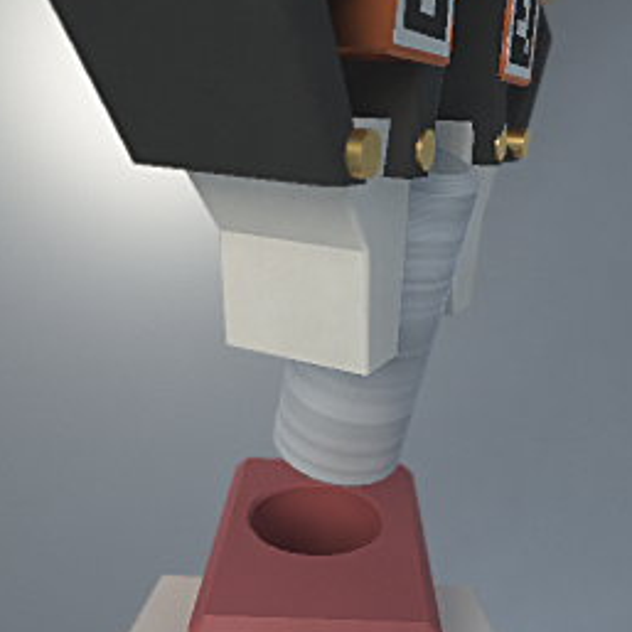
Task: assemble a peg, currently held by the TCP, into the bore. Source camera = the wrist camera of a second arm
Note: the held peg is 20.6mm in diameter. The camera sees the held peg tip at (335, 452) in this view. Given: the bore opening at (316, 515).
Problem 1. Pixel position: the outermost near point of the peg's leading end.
(332, 485)

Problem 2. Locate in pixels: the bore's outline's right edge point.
(381, 517)

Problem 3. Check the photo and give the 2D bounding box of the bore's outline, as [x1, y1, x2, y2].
[250, 482, 381, 553]

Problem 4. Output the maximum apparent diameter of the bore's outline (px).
131 px

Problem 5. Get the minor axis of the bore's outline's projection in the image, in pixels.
70 px

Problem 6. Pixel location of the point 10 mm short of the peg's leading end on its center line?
(347, 401)

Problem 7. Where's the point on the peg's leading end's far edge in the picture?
(337, 422)

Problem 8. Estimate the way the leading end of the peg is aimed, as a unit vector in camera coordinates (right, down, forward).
[-0.22, 0.87, 0.44]

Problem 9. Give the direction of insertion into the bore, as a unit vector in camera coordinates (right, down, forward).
[-0.07, 0.96, 0.28]

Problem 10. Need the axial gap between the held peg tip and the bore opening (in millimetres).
12 mm

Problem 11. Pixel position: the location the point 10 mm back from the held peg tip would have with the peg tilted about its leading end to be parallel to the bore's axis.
(338, 394)

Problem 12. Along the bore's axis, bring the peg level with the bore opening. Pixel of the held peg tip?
(331, 516)

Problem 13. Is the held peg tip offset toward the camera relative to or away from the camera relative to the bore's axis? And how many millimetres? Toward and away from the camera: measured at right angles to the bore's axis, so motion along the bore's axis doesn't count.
0 mm

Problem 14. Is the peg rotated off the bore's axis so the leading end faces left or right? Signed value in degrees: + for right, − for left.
-8

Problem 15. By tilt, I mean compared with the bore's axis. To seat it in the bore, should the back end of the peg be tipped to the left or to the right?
left

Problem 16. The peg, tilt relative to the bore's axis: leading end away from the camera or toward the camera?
Away

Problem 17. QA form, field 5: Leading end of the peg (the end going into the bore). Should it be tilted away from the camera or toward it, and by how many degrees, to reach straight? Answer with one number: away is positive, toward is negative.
-11°
